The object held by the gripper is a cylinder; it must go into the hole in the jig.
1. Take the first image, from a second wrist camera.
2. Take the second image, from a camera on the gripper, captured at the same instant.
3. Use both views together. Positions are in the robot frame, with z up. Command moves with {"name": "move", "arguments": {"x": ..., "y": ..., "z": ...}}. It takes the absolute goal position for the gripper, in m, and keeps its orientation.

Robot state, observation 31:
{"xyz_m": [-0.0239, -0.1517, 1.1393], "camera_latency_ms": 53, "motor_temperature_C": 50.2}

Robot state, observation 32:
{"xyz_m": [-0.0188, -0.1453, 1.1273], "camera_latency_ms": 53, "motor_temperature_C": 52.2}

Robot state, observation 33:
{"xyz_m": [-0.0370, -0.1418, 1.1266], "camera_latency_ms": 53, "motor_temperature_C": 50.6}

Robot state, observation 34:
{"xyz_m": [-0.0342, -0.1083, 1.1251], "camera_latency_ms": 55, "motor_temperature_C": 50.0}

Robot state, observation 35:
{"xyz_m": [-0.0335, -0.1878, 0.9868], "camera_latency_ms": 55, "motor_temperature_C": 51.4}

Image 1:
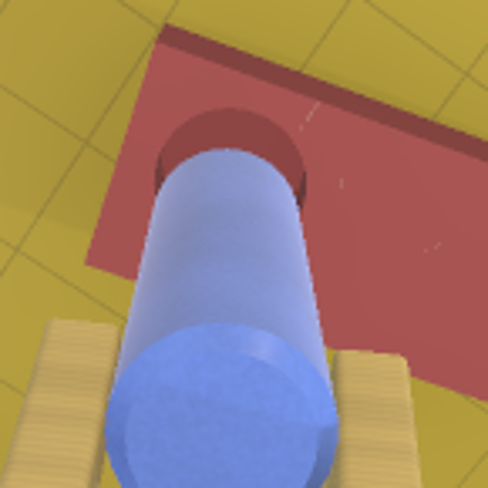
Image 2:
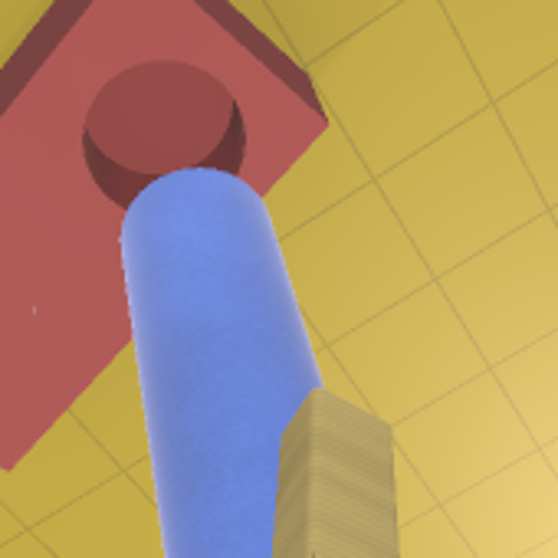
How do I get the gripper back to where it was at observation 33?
{"name": "move", "arguments": {"x": -0.0370, "y": -0.1418, "z": 1.1266}}

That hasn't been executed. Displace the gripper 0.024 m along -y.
{"name": "move", "arguments": {"x": -0.0335, "y": -0.2118, "z": 0.9868}}
